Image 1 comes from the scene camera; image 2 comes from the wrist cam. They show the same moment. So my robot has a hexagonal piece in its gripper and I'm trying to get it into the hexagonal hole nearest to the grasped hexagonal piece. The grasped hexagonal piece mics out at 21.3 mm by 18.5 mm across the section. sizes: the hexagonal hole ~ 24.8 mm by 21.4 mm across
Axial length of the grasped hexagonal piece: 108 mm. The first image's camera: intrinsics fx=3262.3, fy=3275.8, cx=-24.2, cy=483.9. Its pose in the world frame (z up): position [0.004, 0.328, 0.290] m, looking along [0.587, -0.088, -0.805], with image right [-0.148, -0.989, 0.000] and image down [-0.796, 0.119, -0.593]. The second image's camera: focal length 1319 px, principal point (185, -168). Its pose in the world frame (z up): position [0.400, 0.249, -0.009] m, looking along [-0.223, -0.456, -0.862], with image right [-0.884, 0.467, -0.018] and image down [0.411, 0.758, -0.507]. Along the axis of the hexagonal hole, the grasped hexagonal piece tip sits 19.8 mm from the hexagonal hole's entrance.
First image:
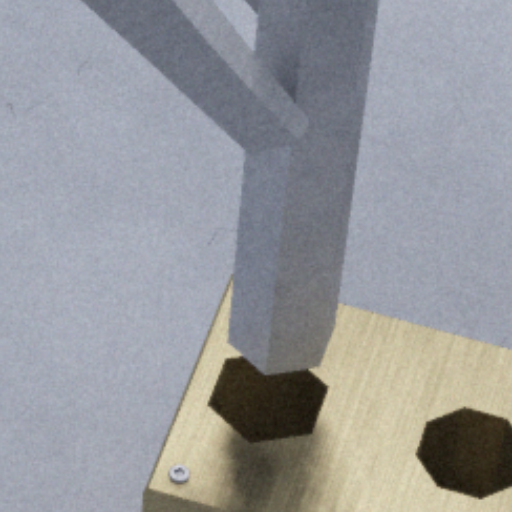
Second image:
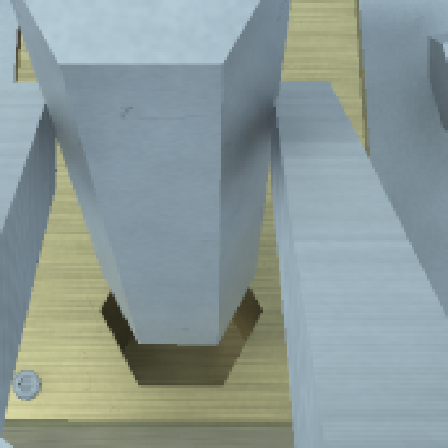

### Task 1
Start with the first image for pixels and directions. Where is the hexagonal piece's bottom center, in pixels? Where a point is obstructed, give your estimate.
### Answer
(281, 334)
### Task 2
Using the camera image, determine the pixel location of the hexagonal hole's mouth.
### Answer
(268, 396)
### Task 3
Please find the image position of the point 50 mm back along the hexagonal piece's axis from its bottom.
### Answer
(301, 157)
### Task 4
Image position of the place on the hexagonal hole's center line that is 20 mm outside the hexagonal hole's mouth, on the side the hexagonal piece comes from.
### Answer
(275, 331)
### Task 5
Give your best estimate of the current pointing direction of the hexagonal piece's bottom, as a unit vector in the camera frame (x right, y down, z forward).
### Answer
[0.00, 0.59, 0.80]
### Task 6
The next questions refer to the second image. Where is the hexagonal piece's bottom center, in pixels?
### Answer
(179, 274)
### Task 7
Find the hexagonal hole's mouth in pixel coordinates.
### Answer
(181, 310)
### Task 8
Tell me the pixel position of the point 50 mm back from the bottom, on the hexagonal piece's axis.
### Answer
(168, 172)
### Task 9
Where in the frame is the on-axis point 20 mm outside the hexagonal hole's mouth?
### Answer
(178, 282)
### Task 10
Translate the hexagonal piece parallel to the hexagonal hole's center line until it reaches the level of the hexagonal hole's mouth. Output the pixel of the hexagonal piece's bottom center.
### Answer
(182, 302)
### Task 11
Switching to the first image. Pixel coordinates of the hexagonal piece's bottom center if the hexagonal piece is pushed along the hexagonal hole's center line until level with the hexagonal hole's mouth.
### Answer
(273, 397)
